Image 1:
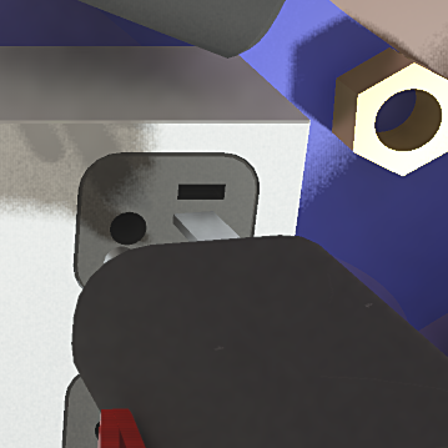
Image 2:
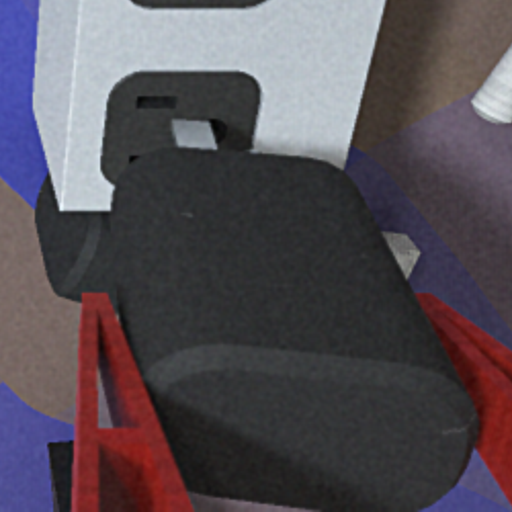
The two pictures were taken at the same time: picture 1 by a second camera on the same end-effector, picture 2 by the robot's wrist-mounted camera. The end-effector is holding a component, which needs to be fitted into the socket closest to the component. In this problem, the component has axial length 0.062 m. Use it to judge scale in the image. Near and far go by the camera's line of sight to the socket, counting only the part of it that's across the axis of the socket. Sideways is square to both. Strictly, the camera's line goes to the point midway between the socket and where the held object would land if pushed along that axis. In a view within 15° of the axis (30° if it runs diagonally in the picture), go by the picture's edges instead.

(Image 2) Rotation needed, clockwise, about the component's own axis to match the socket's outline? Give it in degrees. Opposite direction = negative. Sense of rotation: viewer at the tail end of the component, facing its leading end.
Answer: 0
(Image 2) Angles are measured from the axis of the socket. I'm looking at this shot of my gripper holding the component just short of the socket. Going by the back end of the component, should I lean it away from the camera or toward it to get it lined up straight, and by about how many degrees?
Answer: Away from the camera, 6°
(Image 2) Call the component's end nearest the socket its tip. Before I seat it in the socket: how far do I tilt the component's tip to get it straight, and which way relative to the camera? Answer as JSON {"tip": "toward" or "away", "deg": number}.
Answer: {"tip": "toward", "deg": 6}
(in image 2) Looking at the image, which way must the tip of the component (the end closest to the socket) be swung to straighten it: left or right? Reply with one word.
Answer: left
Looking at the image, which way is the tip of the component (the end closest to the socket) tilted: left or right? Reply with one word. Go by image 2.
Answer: right
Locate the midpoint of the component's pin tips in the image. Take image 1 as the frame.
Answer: [155, 256]
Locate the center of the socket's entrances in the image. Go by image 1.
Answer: [165, 228]
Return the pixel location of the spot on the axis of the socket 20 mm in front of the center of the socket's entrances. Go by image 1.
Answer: [200, 291]
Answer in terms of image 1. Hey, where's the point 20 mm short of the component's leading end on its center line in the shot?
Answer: [214, 328]
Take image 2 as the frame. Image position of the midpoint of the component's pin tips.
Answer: [214, 156]
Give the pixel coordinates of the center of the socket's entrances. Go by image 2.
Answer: [180, 132]
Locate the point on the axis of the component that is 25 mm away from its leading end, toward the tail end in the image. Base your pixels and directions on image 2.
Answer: [240, 244]
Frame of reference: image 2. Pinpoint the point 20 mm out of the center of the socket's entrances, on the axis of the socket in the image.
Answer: [214, 196]
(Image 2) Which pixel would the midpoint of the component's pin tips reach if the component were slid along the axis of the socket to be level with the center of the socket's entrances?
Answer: [199, 130]
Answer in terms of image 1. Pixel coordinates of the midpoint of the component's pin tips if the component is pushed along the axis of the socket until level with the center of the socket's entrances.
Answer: [142, 230]
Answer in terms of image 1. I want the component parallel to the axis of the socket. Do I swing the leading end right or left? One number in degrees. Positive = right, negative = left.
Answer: 7
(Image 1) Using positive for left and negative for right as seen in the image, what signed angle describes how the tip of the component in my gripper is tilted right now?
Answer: 7°
